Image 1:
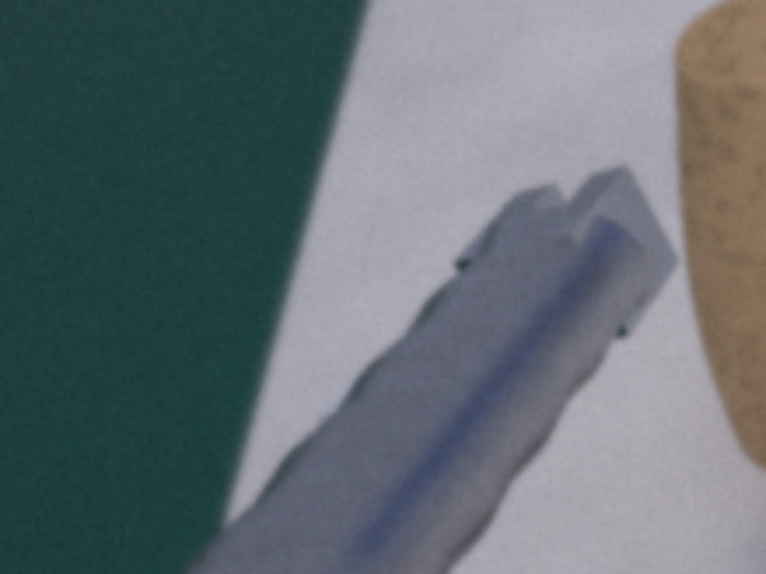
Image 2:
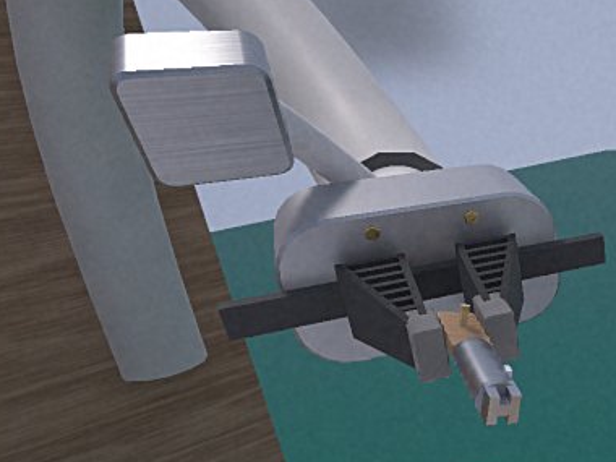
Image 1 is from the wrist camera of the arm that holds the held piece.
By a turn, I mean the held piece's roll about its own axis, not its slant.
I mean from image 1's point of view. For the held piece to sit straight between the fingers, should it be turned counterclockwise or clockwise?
clockwise
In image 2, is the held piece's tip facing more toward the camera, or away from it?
toward
